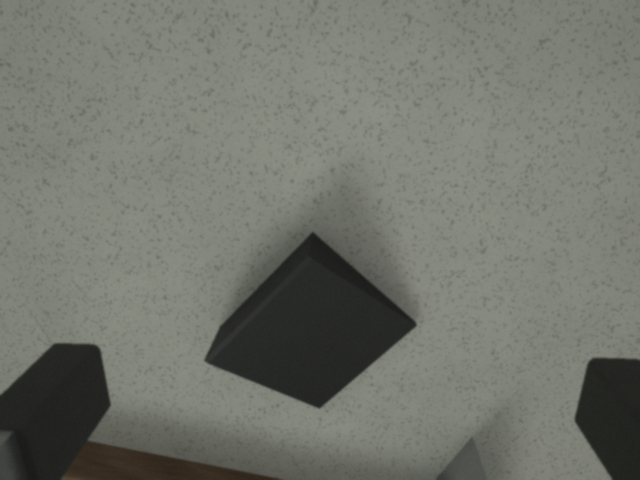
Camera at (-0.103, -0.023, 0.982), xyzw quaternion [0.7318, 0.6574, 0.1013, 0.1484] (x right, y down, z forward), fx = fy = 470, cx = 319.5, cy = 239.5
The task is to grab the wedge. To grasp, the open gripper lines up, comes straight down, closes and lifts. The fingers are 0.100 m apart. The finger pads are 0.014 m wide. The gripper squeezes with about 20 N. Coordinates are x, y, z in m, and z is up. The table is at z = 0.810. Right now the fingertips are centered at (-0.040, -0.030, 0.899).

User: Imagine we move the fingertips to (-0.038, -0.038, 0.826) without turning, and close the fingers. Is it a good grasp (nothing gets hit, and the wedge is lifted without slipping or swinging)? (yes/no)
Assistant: no

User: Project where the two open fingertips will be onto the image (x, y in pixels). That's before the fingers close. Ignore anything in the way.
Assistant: (182, 255) and (459, 261)

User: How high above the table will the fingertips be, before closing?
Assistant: 0.016 m

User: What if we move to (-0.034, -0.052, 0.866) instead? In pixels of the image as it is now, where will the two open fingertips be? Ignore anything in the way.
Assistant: (95, 326) and (444, 335)

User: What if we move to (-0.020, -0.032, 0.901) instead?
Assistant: (118, 455) and (567, 472)
